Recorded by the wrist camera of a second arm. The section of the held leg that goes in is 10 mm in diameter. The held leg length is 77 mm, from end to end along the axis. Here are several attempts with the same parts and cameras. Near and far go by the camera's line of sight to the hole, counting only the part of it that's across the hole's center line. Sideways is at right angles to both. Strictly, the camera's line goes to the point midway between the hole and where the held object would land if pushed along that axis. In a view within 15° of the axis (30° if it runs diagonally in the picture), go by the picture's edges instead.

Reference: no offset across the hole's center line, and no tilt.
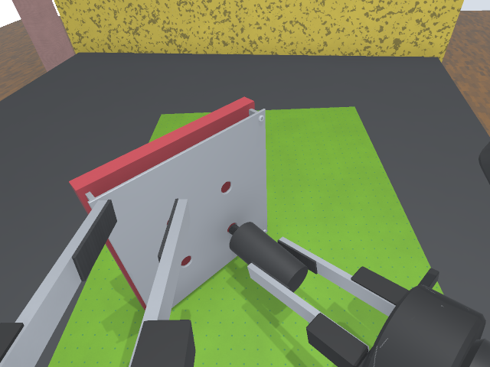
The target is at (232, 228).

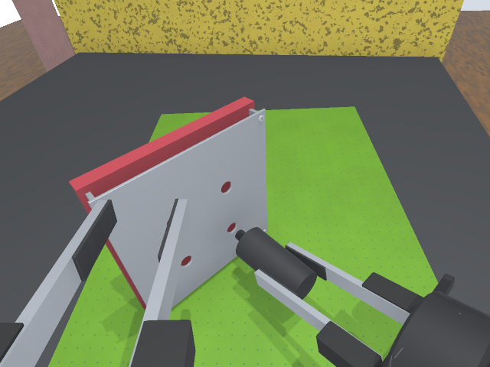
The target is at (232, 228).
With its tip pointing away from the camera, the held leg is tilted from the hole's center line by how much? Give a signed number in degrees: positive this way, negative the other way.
2

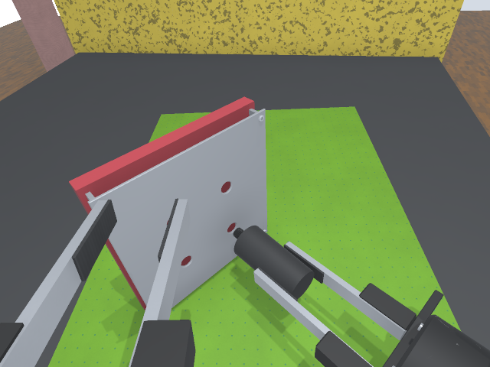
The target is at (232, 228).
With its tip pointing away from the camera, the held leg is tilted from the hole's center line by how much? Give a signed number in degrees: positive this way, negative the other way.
0

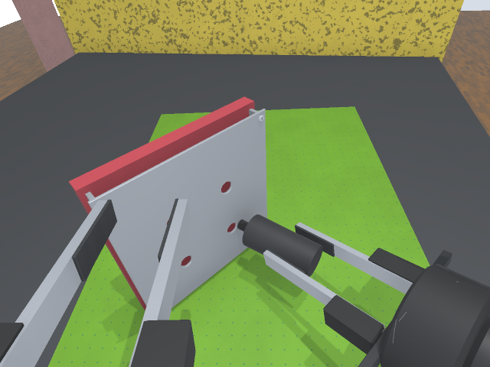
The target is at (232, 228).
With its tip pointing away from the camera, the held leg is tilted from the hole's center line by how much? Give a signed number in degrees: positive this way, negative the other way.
-5

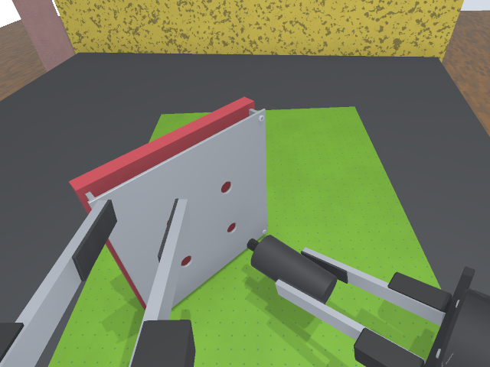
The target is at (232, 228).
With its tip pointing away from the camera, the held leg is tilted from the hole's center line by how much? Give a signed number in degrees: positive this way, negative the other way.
-3

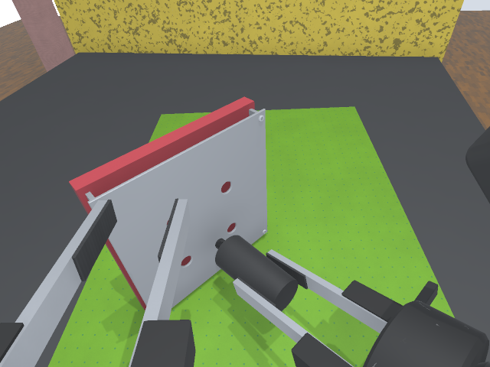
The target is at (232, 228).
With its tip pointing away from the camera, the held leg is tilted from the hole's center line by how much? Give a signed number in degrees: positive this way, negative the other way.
4

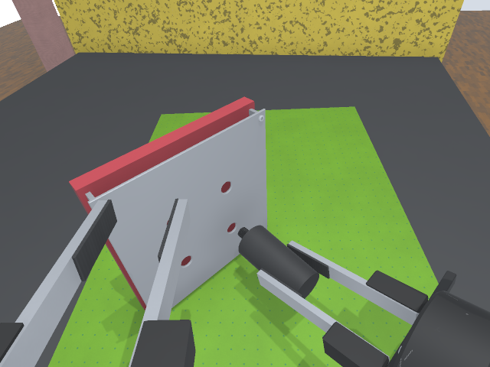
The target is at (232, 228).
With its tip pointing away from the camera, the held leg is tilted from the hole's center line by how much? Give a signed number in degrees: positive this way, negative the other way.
1

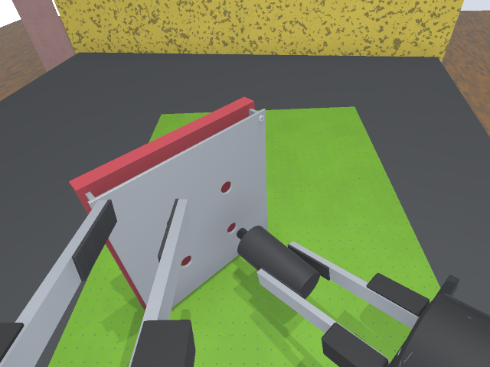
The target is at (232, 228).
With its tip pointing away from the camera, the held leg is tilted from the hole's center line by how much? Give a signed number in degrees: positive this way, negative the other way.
0
